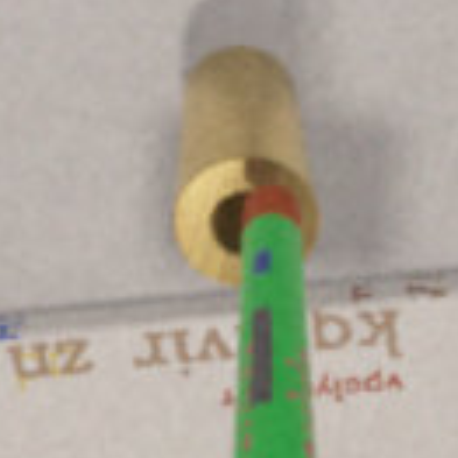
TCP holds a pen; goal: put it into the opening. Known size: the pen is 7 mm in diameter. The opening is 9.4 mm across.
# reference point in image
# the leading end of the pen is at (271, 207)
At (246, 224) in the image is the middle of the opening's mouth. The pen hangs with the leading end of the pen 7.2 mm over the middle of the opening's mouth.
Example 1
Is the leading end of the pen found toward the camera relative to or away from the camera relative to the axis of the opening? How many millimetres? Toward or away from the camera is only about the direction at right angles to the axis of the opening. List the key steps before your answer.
Leading end at (271, 207), opening at (246, 224)
Gap along the axis ≈ 7.2 mm
Pushed straight in, it lands at (269, 182)
Its miss has a component of 40.2 px toward the camera
Scale that way ≈ 6.8 px/mm
Offset = 40.2 / 6.8 = 5.9 mm
So: toward, 5.9 mm
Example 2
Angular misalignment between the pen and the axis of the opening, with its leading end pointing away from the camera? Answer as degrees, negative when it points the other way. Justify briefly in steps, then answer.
Leading end at (271, 207)
30 mm back along its center line: (273, 330)
If it were straight, that would be at (285, 341)
The difference has a component of 11.3 px toward the camera
At about 8.59 px/mm, that's 11.3 / 8.59 = 1.3 mm
Its tail end leans asin(1.3 / 30) = 2° that way, so its leading end points away from the camera
So: 2
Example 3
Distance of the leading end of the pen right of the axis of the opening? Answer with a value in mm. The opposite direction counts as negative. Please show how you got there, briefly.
Leading end at (271, 207), opening at (246, 224)
Gap along the axis ≈ 7.2 mm
Pushed straight in, it lands at (269, 182)
Its miss has a component of 26.3 px right
Scale that way ≈ 7.51 px/mm
Offset = 26.3 / 7.51 = 3.5 mm
So: 3.5
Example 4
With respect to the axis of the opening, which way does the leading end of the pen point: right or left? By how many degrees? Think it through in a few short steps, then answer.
Leading end at (271, 207)
30 mm back along its center line: (273, 330)
If it were straight, that would be at (285, 341)
The difference has a component of 11.4 px left
At about 9.87 px/mm, that's 11.4 / 9.87 = 1.2 mm
Its tail end leans asin(1.2 / 30) = 2° that way, so its leading end points right
So: right, 2°
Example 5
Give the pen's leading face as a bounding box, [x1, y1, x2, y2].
[252, 188, 291, 225]
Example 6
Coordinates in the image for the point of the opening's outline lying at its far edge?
(248, 255)
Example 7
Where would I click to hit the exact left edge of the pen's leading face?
(252, 208)
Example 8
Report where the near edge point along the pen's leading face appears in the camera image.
(270, 188)
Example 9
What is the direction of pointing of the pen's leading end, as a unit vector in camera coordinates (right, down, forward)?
[0.07, -0.26, 0.96]
